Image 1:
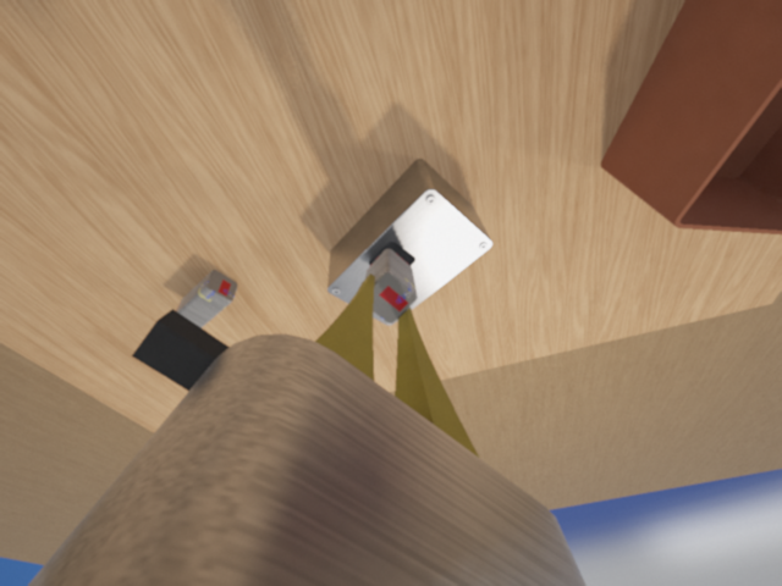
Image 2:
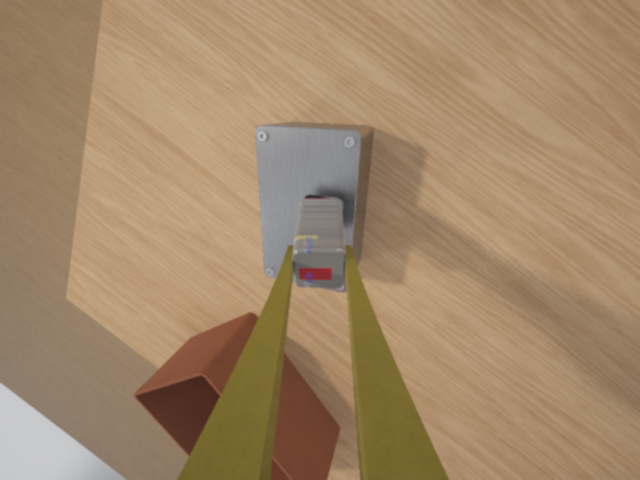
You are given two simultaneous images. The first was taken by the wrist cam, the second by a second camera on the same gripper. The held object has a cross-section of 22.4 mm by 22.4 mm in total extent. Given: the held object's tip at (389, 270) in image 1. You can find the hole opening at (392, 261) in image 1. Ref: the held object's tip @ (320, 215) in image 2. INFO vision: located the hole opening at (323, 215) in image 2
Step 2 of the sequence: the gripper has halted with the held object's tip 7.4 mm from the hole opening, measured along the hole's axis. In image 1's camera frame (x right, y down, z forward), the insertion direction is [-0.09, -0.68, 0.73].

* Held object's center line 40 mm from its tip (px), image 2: (319, 263)
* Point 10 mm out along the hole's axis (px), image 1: (394, 271)
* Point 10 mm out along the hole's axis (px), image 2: (317, 221)
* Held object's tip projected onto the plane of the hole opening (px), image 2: (324, 211)
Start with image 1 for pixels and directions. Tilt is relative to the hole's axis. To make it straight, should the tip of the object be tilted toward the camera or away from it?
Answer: The tip should be tilted 21° toward the camera.
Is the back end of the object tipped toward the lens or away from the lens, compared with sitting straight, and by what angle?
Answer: Toward the lens, 21°
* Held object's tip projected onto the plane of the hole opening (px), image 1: (388, 263)
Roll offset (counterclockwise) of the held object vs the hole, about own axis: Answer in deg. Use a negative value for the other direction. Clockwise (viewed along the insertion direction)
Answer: 0
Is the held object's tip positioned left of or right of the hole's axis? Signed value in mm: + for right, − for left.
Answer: -3
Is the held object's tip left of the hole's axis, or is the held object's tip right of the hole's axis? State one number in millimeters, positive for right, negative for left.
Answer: -3
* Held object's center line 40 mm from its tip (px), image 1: (389, 295)
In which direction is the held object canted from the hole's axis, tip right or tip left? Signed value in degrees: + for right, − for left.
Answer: 2
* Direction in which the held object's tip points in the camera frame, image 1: [0.00, -0.38, 0.92]
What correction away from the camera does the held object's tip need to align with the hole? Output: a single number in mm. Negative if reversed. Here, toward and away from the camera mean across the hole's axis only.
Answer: -1
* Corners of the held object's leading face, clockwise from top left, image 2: (301, 199), (339, 199), (338, 230), (302, 230)
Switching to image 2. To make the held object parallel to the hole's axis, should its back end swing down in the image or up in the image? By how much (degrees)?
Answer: Up, 12°
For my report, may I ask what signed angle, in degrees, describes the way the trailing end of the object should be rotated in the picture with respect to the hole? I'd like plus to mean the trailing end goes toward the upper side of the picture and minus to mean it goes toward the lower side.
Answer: +12°
